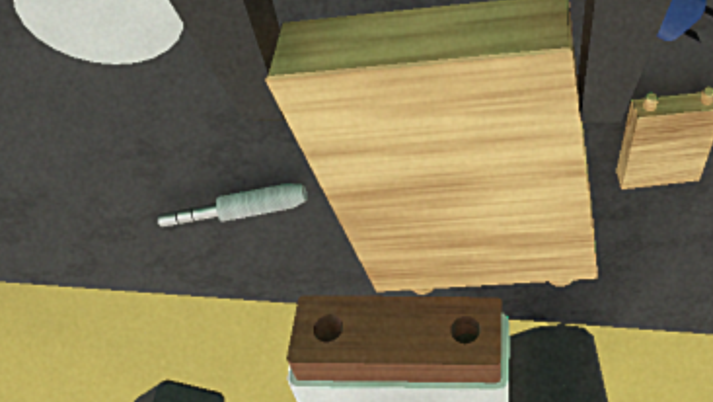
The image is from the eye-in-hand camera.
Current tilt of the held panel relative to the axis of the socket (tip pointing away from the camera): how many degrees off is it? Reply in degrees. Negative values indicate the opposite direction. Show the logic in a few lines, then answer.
If it were straight, the held panel would be seen about 29° from end-on
It's seen about 31° from end-on
Its back end leans 31 - 29 = 2° further from the camera, so its tip points nearer to the camera
=> -2
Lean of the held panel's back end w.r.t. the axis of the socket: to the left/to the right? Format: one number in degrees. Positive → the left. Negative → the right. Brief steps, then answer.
Tip at (492, 278)
50 mm back along its center line: (441, 112)
If it were straight, that would be at (489, 109)
The difference has a component of 47.0 px to the left
At about 6.68 px/mm, that's 47.0 / 6.68 = 7.0 mm
Its back end leans asin(7.0 / 50) = 8° that way, so its tip points to the right
=> 8
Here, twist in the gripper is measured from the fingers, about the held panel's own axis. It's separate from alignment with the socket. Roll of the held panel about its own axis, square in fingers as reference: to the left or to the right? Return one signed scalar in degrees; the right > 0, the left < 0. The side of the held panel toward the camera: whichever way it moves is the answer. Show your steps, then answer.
Across its tip, its midline runs from (411, 283) to (575, 273)
Square in the fingers, that would run from (411, 283) to (575, 273)
So it's rolled about 0°
=> 0
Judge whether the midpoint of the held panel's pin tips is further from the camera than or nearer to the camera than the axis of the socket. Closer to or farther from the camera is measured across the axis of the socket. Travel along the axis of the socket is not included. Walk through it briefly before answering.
Tip at (492, 278), socket at (396, 329)
Gap along the axis ≈ 6.9 mm
Pushed straight in, it lands at (492, 296)
Its miss has a component of 19.9 px further from the camera
Scale that way ≈ 4.62 px/mm
Offset = 19.9 / 4.62 = 4.3 mm
=> Further
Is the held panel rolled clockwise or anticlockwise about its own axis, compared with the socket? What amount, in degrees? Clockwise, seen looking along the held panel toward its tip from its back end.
0°
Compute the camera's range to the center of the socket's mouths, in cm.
16.6 cm
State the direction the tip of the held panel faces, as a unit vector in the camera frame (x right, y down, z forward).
[0.15, 0.66, 0.73]
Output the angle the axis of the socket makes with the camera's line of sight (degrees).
27
